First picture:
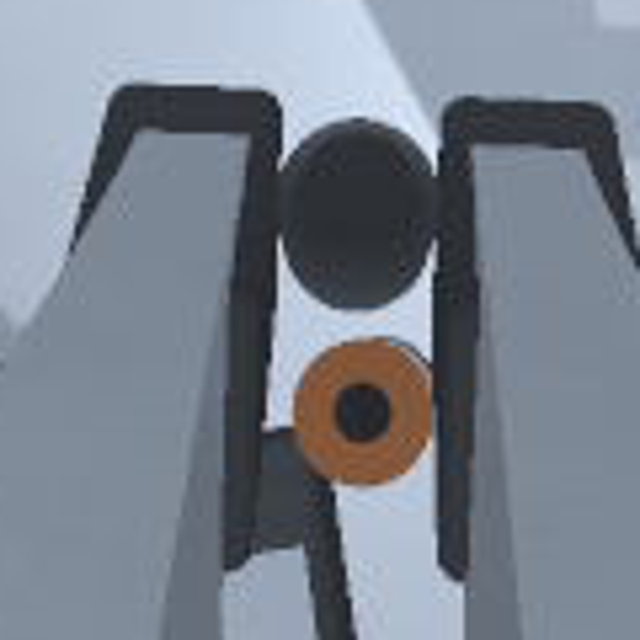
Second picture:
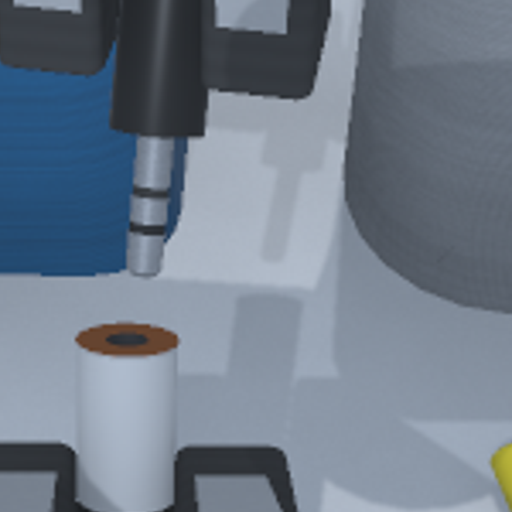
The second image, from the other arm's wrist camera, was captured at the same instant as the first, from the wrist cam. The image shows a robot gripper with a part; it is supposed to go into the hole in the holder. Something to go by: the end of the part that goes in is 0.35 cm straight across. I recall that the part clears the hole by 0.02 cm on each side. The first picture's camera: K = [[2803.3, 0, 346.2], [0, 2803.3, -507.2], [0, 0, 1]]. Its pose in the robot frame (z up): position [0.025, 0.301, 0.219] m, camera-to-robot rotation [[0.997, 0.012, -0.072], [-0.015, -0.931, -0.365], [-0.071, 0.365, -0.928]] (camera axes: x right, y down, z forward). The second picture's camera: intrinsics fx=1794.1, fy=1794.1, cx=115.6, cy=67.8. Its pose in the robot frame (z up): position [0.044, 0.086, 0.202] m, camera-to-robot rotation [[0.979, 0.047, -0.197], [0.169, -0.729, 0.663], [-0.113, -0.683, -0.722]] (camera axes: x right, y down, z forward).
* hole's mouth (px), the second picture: (127, 339)
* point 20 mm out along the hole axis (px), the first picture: (342, 426)
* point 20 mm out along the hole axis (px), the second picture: (130, 124)
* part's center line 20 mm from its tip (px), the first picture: (357, 224)
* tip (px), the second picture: (143, 274)
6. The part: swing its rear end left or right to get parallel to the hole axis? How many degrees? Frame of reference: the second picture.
4 degrees left
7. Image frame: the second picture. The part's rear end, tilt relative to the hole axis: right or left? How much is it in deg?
4 degrees right
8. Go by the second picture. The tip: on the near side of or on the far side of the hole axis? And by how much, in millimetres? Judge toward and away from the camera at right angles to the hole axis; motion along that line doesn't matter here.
9.9 mm to the far side
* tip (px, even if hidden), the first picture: (355, 256)
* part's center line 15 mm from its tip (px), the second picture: (157, 120)
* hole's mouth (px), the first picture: (362, 412)
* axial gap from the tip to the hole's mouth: 3.2 mm
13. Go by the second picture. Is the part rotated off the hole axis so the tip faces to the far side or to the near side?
near side
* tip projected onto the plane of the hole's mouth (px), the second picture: (142, 307)
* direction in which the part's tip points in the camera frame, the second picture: [-0.09, 0.99, 0.10]
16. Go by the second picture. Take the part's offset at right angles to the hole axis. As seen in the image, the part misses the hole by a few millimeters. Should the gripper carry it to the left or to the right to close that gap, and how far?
To the left, 1.3 mm
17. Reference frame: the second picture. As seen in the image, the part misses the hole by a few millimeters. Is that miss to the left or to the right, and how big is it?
To the right, 1.3 mm
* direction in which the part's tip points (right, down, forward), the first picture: [0.00, 0.35, 0.94]
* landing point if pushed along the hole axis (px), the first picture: (358, 257)
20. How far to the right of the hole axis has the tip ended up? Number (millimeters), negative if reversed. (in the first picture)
-0.2
